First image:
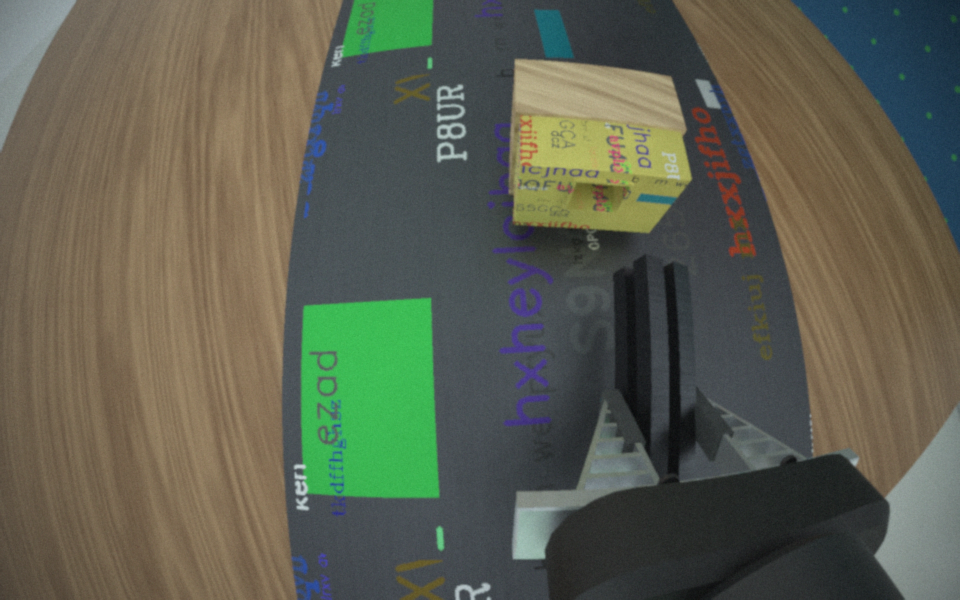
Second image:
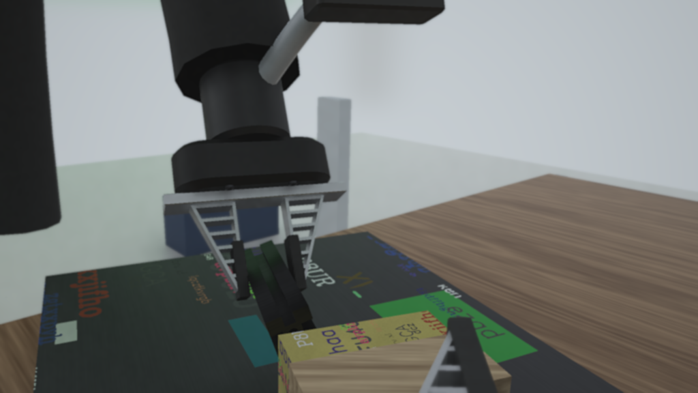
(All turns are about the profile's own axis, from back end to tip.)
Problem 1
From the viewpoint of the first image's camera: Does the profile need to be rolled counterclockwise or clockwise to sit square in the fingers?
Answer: counterclockwise

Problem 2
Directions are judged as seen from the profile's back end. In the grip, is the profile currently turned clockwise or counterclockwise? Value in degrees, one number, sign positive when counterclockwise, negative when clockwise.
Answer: -18

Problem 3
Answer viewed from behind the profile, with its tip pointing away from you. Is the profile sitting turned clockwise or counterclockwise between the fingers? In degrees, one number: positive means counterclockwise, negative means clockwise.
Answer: -18

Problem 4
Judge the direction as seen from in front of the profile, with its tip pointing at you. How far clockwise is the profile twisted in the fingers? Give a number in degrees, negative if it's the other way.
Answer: -18
